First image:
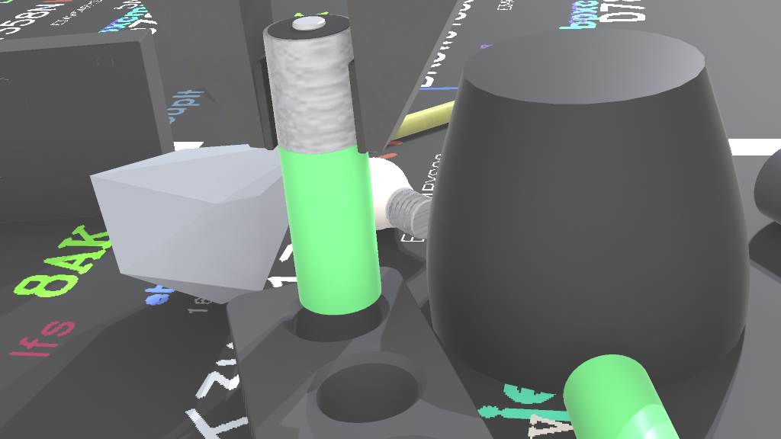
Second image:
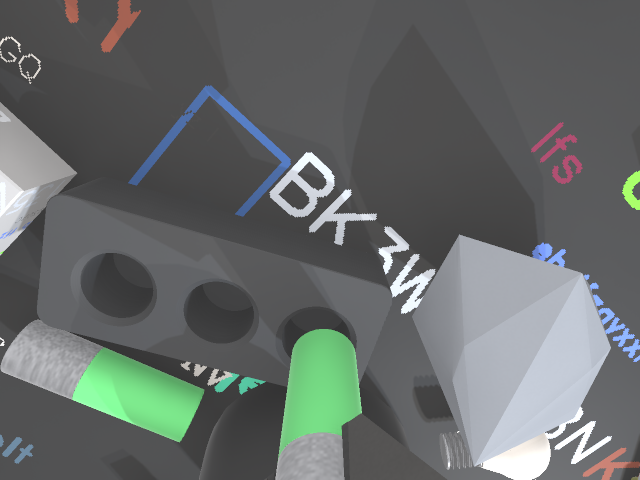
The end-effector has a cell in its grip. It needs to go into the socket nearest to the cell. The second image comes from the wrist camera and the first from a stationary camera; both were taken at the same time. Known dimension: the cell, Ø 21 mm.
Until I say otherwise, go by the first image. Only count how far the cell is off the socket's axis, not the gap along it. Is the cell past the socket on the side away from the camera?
Yes
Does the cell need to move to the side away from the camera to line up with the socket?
No
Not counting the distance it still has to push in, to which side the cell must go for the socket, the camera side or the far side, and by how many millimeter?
To the camera side, 3.7 mm.
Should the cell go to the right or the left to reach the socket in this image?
The left
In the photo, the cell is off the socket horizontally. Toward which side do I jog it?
The left side
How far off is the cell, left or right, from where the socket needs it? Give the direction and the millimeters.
1.7 mm right
